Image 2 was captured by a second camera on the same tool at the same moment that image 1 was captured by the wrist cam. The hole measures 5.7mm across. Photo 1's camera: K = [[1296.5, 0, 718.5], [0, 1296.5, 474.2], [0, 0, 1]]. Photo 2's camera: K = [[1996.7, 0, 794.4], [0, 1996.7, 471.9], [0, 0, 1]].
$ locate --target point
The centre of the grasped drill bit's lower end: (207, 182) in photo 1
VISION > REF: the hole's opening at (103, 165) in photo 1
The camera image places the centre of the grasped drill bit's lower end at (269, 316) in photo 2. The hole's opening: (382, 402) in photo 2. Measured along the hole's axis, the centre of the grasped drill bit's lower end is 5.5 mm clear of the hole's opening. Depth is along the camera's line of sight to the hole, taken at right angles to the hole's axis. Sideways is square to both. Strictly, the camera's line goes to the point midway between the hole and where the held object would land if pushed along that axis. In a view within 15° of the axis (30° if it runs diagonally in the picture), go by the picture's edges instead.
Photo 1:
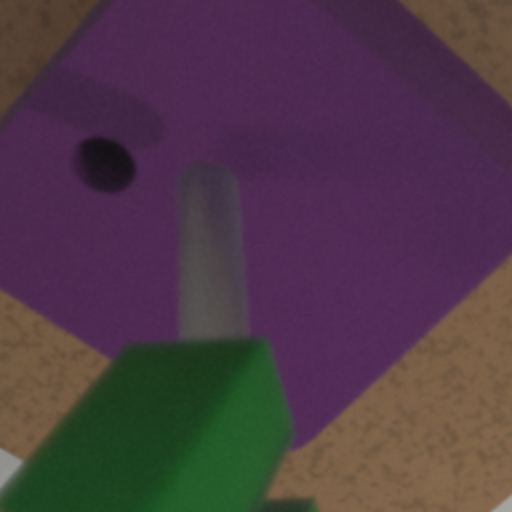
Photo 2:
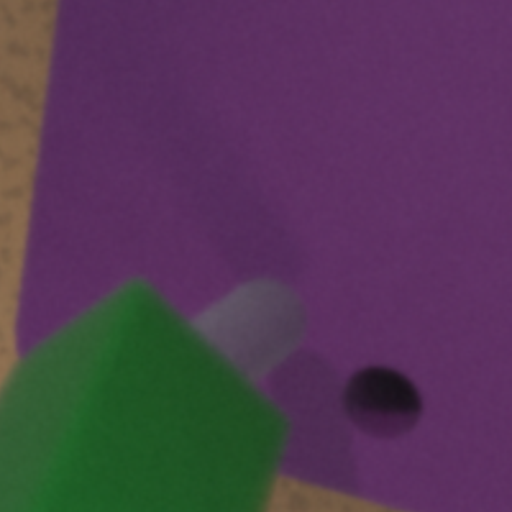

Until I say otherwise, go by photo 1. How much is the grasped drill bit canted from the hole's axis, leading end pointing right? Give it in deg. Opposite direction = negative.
-10
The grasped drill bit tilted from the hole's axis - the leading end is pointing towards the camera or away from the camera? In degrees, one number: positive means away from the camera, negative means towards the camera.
-1
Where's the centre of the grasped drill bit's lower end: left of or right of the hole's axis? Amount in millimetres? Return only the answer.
right, 8.7 mm
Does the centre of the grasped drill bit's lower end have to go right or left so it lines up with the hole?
left
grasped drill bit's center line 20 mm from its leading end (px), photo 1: (213, 308)
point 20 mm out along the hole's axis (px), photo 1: (54, 265)
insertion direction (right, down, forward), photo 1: [-0.16, -0.60, 0.78]
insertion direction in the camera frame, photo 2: [0.06, -0.46, 0.89]
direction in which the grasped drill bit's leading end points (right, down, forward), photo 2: [0.03, -0.30, 0.95]
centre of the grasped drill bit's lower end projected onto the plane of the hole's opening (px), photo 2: (292, 285)
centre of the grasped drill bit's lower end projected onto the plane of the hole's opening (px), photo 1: (215, 158)
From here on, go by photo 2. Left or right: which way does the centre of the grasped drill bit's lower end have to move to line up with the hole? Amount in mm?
right, 5.4 mm
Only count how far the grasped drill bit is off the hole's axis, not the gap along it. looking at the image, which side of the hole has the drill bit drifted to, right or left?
left
